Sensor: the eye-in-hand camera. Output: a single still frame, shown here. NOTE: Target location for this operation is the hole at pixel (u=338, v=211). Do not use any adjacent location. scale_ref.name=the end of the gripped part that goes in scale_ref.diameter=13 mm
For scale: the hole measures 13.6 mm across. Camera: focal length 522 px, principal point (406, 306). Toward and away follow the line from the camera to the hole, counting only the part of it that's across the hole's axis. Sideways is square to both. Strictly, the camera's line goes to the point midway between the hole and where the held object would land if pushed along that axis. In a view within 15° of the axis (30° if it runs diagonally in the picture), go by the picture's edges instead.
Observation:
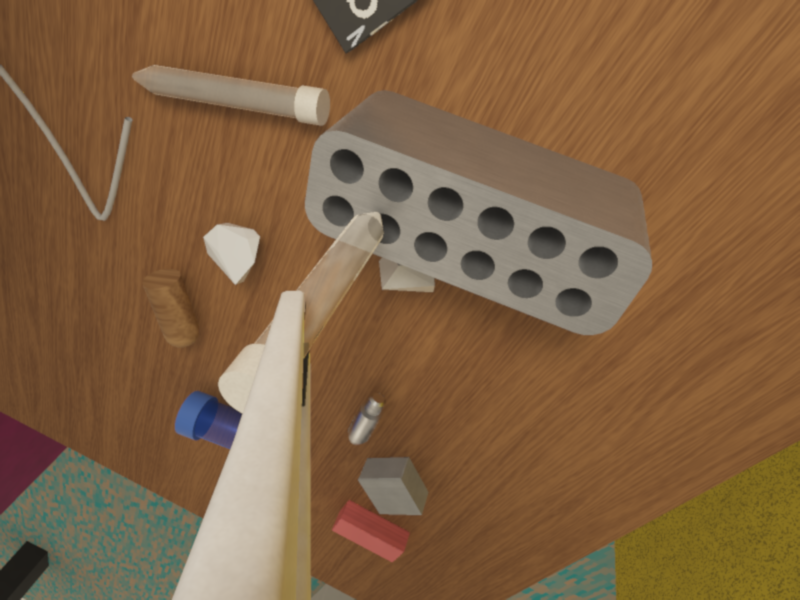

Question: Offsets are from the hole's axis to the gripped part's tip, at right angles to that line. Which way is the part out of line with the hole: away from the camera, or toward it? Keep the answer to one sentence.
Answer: It is out of line toward the camera.
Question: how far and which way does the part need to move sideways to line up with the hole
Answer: 12.7 mm left
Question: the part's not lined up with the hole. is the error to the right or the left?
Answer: to the right
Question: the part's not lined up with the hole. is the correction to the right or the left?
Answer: to the left
